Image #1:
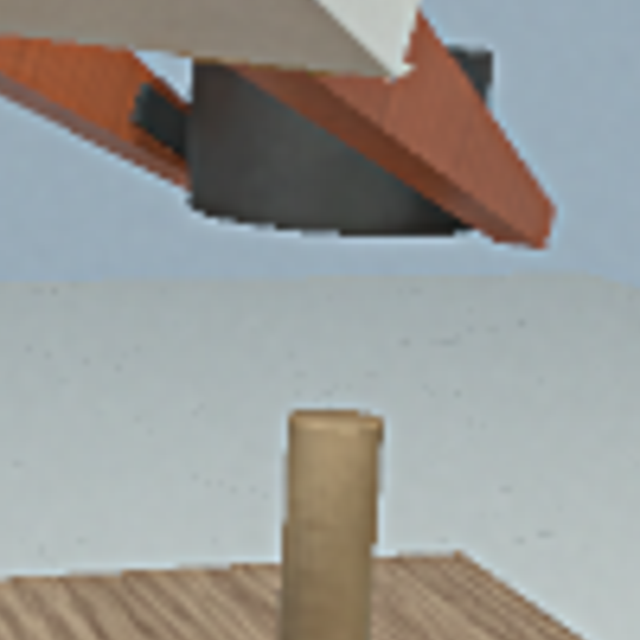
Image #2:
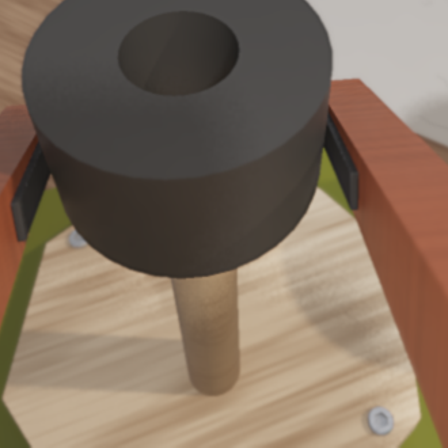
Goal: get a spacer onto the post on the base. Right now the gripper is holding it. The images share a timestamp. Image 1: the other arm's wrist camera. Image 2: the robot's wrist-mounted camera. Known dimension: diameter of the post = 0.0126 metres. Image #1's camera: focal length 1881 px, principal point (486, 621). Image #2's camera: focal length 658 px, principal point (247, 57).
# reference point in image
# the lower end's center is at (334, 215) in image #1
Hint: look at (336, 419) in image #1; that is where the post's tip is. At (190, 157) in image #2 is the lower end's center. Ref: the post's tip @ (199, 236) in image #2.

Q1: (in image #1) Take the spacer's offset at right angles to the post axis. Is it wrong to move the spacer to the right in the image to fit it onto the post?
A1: No
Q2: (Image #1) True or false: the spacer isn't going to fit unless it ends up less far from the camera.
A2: False
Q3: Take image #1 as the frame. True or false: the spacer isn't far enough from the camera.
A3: True
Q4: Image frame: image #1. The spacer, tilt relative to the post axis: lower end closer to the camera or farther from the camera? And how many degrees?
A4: 0.0°
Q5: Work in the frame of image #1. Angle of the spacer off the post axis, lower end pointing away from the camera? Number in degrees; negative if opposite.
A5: 0.0
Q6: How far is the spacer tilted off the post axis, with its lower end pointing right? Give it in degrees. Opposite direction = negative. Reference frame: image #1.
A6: 0.0
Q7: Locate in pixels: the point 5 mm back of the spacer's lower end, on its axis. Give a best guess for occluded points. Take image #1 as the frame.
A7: (337, 174)
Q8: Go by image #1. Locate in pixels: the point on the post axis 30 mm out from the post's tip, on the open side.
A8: (348, 186)
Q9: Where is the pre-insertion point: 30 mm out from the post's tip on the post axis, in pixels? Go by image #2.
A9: (188, 126)
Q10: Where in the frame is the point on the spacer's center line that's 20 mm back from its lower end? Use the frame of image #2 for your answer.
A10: (179, 57)
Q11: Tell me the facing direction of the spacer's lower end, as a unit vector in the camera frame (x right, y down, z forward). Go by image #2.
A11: [0.01, 0.71, 0.70]
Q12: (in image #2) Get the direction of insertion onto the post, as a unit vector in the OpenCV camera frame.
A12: [0.01, 0.71, 0.70]
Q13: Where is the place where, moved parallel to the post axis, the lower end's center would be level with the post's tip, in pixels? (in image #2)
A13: (200, 251)
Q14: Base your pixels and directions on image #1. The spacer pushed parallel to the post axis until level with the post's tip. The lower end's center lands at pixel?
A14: (323, 422)
